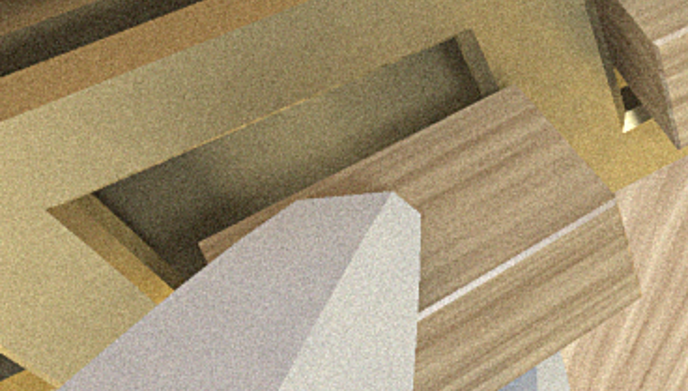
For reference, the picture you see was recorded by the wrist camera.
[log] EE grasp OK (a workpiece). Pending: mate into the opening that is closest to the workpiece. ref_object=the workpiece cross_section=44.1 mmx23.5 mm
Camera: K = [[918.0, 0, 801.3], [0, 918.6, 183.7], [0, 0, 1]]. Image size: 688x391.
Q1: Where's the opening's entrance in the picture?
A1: (330, 189)
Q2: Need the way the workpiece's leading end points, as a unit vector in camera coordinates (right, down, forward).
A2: [-0.64, -0.59, 0.50]
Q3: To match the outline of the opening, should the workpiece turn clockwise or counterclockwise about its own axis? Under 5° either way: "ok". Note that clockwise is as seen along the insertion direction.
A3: ok
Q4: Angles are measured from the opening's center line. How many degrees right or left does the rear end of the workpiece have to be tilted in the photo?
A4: 6° left.
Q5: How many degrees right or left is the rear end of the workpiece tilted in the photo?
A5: 6° right.
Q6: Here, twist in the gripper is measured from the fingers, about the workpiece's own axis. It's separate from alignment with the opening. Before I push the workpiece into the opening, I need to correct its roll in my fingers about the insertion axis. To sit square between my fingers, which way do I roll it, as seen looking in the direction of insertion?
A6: Counterclockwise
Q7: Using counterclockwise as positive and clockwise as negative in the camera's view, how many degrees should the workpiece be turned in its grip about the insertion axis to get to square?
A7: +16°
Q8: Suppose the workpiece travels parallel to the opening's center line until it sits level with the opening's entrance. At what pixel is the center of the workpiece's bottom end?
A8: (387, 190)
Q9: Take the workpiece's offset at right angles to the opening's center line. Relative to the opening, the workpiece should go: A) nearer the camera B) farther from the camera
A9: A
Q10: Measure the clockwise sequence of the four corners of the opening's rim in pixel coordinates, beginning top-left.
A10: (74, 211), (462, 44), (521, 173), (206, 326)
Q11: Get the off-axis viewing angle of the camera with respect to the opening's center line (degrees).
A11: 44
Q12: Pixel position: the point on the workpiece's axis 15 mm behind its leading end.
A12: (442, 275)
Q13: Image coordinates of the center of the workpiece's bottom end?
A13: (396, 208)
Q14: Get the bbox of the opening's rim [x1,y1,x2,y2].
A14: [74, 44, 521, 326]
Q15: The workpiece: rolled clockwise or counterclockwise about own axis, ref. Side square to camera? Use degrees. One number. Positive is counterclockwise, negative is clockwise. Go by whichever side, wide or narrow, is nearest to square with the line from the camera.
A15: -3
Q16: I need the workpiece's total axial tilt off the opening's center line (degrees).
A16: 6
